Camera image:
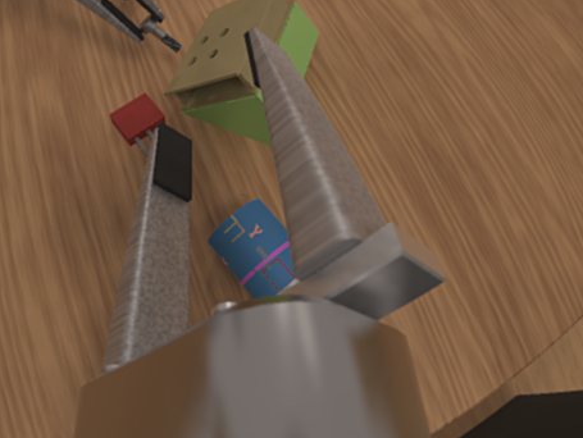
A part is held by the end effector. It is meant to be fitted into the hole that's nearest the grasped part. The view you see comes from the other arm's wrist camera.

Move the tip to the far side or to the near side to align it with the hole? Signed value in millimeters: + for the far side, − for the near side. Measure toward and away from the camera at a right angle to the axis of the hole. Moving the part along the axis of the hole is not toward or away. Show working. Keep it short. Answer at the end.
Tip at [178, 49], hole at [192, 61]
Gap along the axis ≈ 10.0 mm
Pushed straight in, it lands at [190, 60]
Its miss has a component of 1.9 px to the far side
Scale that way ≈ 0.64 px/mm
Offset = 1.9 / 0.64 = 3.0 mm
Answer: -3.0

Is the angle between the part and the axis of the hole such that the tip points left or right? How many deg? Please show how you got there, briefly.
Tip at [178, 49]
20 mm back along its center line: [152, 28]
If it were straight, that would be at [155, 25]
The difference has a component of 3.6 px left
At about 1.78 px/mm, that's 3.6 / 1.78 = 2.0 mm
Its rear end leans asin(2.0 / 20) = 6° that way, so its tip points right
Answer: right, 6 degrees

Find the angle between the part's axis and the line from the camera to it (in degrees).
71 degrees
